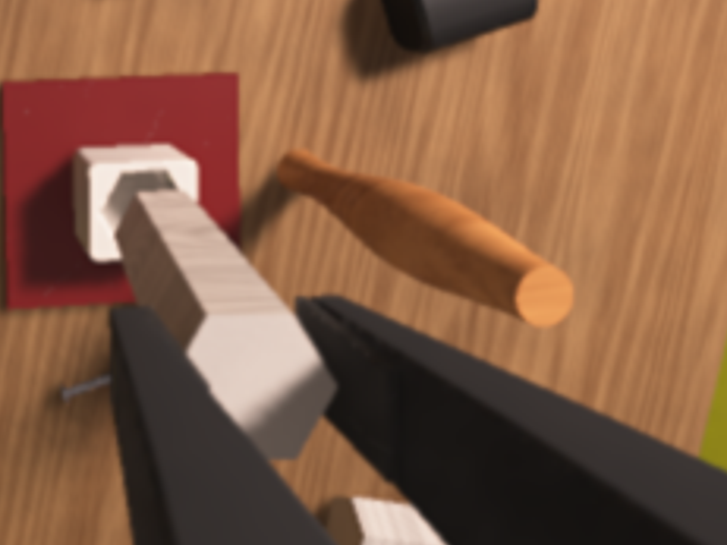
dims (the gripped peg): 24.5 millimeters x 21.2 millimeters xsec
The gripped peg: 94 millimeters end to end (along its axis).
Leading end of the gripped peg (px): (162, 234)
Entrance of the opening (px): (143, 210)
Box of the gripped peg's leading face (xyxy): [115, 190, 209, 277]
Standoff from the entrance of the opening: 38.2 mm
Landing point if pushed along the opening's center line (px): (124, 195)

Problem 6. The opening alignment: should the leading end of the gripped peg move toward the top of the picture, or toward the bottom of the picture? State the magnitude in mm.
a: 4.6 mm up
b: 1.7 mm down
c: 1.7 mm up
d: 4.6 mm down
d

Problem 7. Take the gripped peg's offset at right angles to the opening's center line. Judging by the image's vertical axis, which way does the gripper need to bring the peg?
Down

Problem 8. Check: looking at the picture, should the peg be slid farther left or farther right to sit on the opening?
Farther right

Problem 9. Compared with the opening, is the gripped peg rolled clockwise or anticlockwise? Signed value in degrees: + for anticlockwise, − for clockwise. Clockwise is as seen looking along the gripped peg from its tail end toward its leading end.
0

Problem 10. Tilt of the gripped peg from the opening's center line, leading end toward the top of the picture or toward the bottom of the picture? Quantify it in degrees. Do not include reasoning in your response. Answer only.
3° down

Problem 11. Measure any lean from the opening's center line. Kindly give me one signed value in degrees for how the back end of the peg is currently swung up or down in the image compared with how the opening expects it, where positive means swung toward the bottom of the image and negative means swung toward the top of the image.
-3°

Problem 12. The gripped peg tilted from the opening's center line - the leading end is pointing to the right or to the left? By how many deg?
8° right

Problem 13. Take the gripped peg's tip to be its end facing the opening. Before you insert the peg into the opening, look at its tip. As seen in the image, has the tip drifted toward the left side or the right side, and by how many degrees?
The right side, 8 degrees
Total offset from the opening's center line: 7.4 mm
